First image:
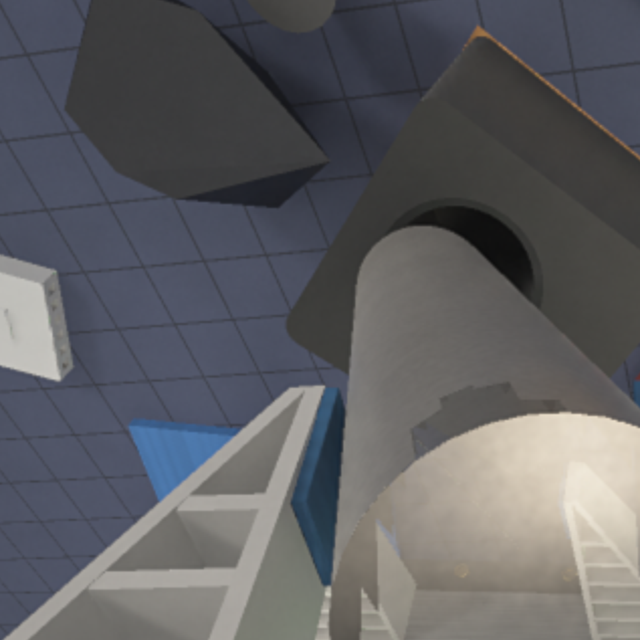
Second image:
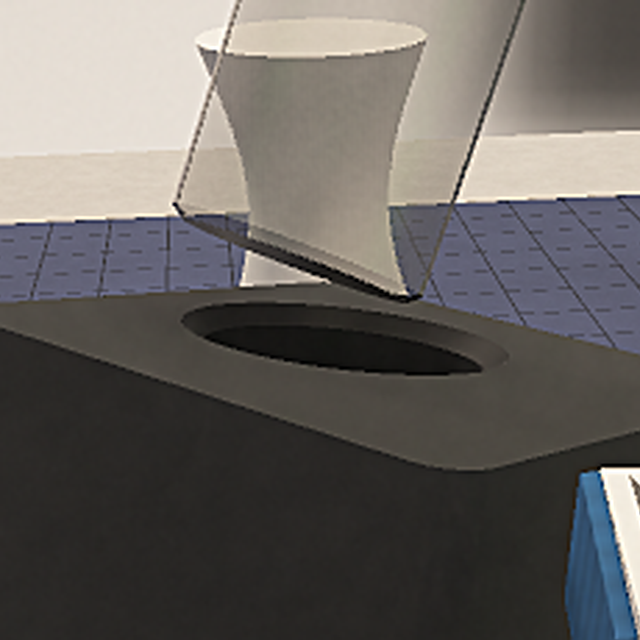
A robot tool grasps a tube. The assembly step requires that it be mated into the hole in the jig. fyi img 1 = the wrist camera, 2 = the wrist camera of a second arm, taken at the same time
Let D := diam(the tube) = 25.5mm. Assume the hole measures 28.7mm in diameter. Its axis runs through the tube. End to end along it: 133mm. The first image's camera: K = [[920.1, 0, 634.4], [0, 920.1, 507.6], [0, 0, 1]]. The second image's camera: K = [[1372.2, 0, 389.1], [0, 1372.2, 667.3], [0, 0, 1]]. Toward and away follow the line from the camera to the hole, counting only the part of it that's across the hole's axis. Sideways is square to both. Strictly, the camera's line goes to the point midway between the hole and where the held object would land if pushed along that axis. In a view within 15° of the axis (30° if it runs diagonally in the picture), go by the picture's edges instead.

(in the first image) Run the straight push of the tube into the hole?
Not yet. Tilt the tube's rear end 7° left and 16° to the far side, pivoting on its leading end. Shift the tube 5.1 mm right and 2.6 mm to the near side. Then slide it straight in.
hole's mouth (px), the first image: [460, 282]
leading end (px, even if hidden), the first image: [426, 295]
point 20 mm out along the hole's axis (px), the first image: [446, 321]
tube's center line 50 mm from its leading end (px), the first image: [446, 346]
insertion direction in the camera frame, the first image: [-0.04, -0.55, 0.83]
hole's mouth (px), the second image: [346, 335]
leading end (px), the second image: [295, 261]
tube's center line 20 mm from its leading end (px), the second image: [364, 54]
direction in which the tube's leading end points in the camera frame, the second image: [-0.34, 0.92, 0.19]
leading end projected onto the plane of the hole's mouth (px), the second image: [290, 329]
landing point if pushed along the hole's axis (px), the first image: [431, 283]
